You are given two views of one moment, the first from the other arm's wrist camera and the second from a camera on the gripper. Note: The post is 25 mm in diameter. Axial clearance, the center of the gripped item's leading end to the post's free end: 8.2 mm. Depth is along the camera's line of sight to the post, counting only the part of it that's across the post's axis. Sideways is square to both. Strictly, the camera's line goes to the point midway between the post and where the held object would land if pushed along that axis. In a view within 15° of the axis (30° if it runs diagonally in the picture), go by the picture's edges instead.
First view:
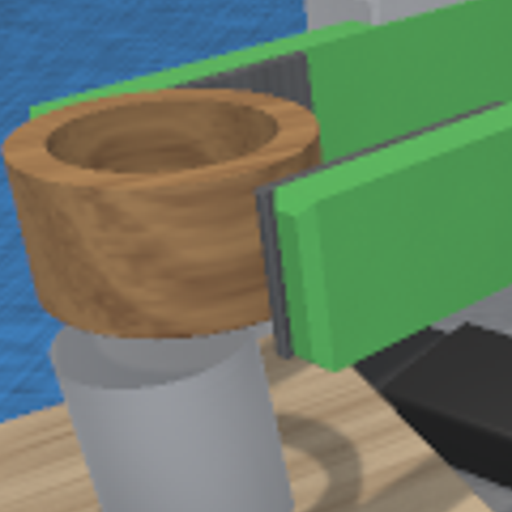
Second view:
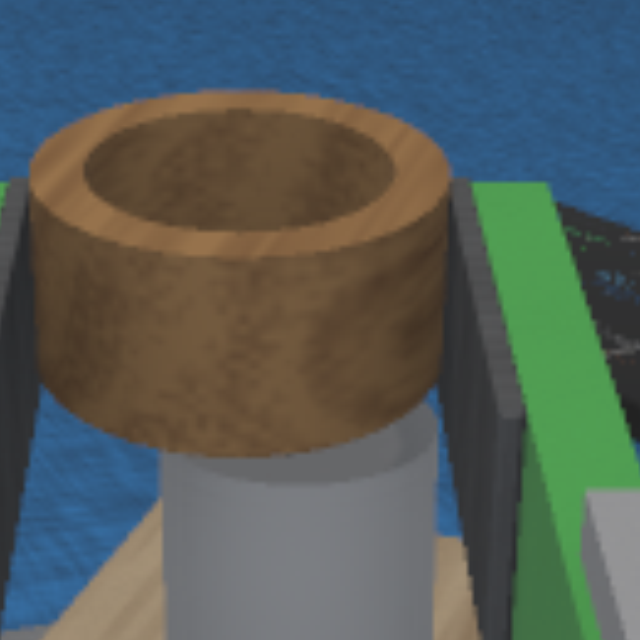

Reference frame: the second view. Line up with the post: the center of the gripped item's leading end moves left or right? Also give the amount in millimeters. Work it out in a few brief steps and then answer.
Leading end at (239, 355), post at (298, 422)
Gap along the axis ≈ 8.2 mm
Pushed straight on, it lands at (240, 441)
Its miss has a component of 58.2 px left
Scale that way ≈ 11.25 px/mm
Offset = 58.2 / 11.25 = 5.2 mm
Answer: 5.2 mm right
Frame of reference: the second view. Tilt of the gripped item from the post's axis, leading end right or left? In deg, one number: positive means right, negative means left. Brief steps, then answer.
Leading end at (239, 355)
10 mm back along its center line: (239, 251)
If it were straight, that would be at (237, 247)
The difference has a component of 1.5 px right
At about 11.8 px/mm, that's 1.5 / 11.8 = 0.1 mm
Its back end leans asin(0.1 / 10) = 1° that way, so its leading end points left
Answer: -1
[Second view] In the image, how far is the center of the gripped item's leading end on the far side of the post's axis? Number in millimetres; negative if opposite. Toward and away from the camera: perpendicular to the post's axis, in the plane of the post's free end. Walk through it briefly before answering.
The second view: leading end at (239, 355), post at (298, 422)
The first view: leading end at (188, 276), post at (152, 334)
Let g be the gap along the axis, d the offset away from the second view's camera, and s the offset to the right in the second view
s ≈ -5.2 mm
In the second view it looks 5.8 mm out along the axis: 0.91 g + 0.42 d + 0.01 s = 5.8
In the first view it looks 5.9 mm across the axis (right is positive): -0.86 d - 0.5 s = 5.9
Solving: g = 8.2 mm, d = -3.8 mm
Answer: -3.8
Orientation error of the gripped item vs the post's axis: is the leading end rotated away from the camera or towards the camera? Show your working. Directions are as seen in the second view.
If it were straight, the gripped item would be seen about 67° from end-on
It's seen about 62° from end-on
Its back end leans 67 - 62 = 5° towards the camera, so its leading end points away from the camera
Answer: away
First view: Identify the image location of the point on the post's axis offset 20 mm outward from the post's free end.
(112, 188)
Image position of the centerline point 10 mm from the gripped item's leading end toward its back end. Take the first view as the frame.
(175, 198)
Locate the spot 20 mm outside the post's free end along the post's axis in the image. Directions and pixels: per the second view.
(298, 212)
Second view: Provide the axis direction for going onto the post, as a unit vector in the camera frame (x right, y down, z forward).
[0.01, 0.93, 0.36]
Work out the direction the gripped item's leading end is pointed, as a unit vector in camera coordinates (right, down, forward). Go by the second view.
[0.00, 0.90, 0.44]
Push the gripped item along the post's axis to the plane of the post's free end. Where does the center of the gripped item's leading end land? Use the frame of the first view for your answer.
(203, 334)
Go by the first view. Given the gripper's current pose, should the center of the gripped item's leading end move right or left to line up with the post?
left
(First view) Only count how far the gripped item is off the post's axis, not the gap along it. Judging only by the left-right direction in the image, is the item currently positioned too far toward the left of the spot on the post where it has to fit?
No
